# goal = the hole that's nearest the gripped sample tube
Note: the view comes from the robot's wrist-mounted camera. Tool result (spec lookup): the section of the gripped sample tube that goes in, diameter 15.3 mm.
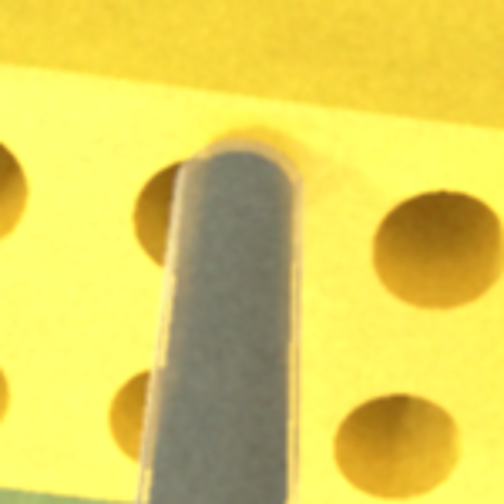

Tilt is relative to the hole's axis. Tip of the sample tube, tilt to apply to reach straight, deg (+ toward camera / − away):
-12°
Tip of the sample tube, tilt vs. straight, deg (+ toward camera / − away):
12°
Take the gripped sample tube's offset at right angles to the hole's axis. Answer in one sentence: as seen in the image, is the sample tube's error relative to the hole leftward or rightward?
Its error is rightward.
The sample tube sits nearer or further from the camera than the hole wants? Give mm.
Nearer, 5.8 mm.
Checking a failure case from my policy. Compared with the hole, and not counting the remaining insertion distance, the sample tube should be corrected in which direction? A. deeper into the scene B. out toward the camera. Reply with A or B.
A
